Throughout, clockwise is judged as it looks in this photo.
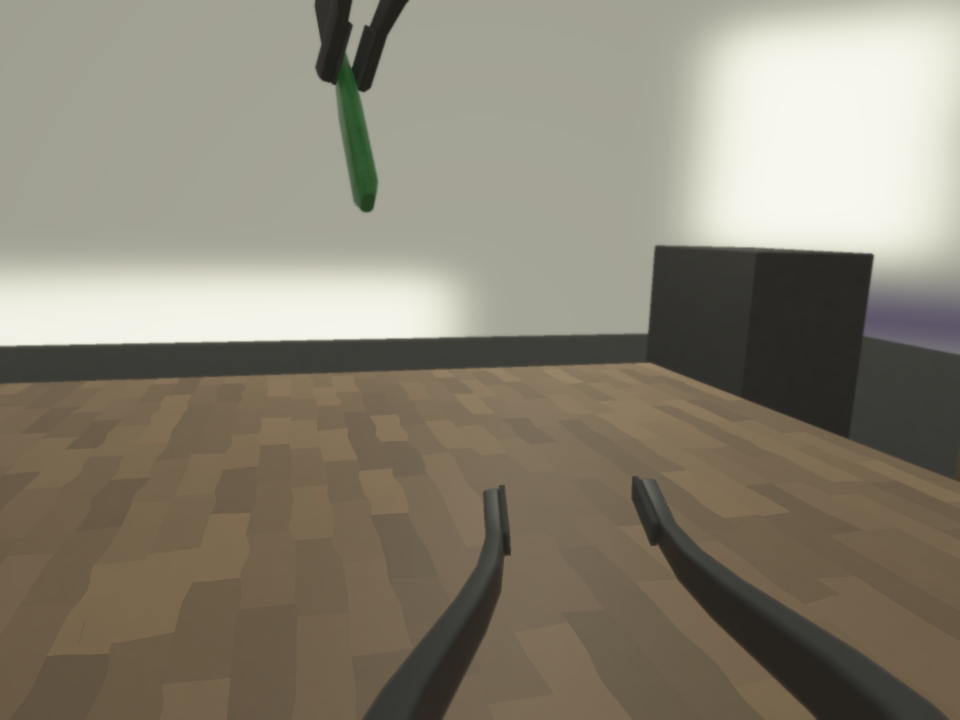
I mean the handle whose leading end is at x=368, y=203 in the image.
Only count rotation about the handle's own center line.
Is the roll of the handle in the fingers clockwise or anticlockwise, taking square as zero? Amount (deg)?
Anticlockwise, 16°
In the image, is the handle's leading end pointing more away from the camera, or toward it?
Toward
